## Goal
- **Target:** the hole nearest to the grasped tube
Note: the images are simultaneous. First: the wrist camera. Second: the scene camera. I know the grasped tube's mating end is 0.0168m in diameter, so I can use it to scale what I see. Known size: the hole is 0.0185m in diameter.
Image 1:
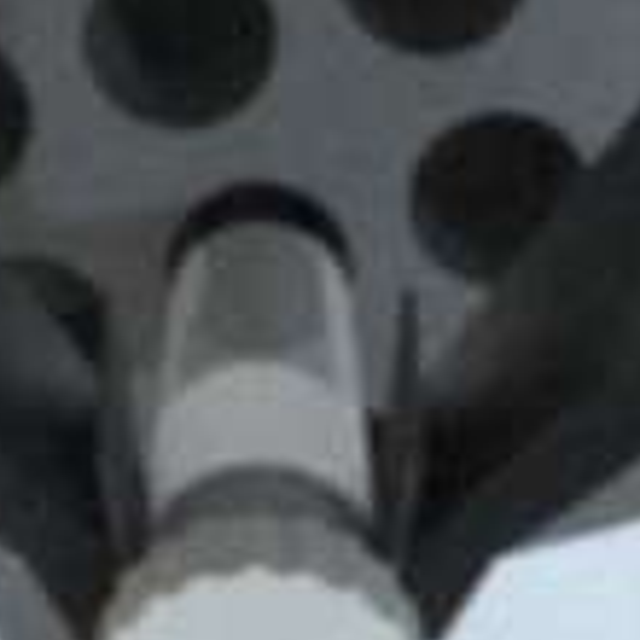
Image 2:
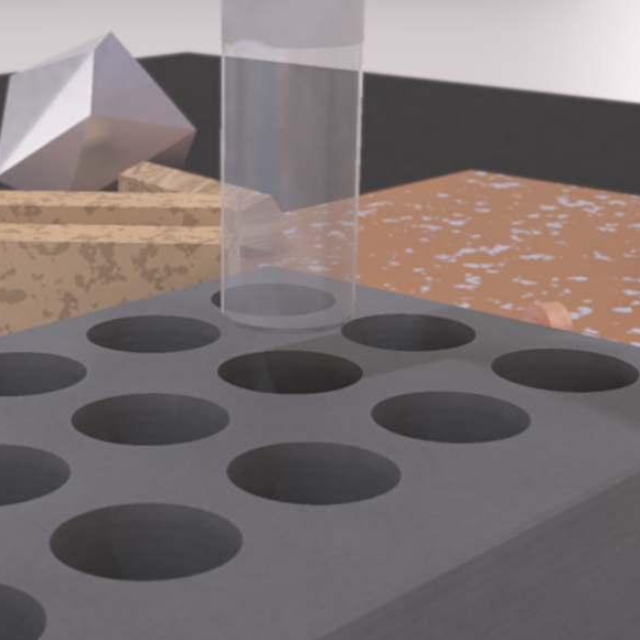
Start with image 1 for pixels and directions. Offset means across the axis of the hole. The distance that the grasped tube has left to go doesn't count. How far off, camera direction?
1 mm too far from the camera.
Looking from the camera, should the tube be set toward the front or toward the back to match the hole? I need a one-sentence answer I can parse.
It should be set toward the front.
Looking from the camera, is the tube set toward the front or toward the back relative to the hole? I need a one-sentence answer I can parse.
It is set toward the back.
